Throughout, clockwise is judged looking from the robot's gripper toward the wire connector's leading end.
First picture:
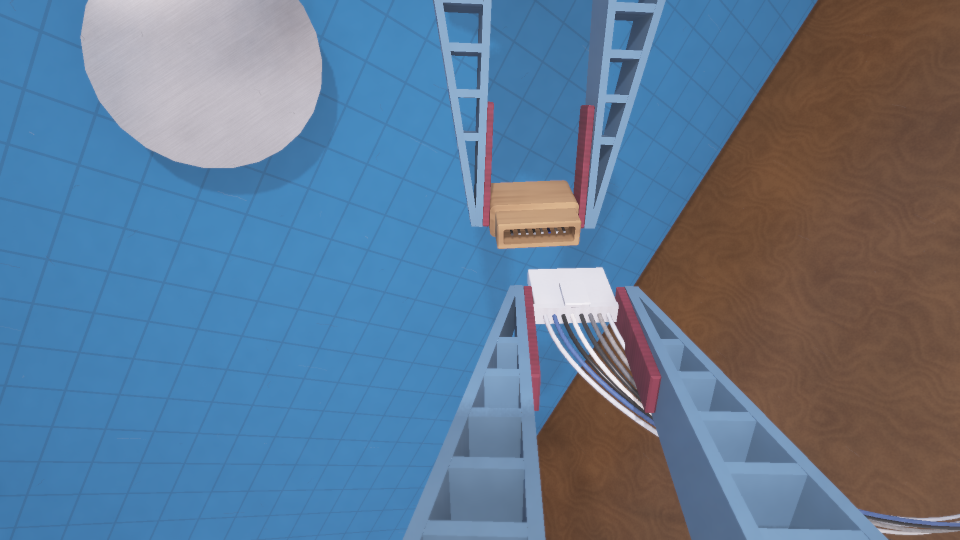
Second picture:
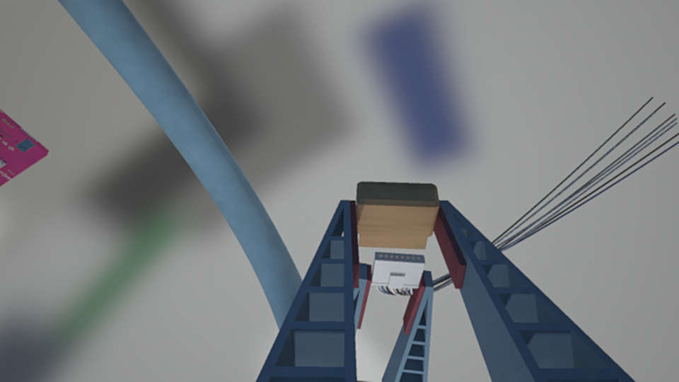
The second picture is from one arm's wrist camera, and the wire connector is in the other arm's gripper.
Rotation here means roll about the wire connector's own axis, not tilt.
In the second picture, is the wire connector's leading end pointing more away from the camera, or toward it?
toward
